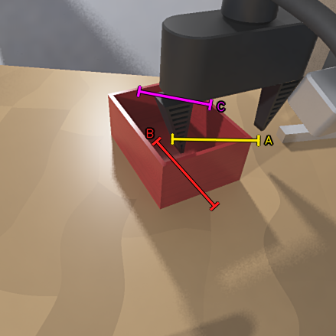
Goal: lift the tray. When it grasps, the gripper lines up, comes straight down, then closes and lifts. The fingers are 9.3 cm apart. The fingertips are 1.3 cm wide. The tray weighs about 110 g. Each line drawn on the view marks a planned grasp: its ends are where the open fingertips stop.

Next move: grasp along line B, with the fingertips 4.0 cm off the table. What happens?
It's held firmly, and lifts cleanly.
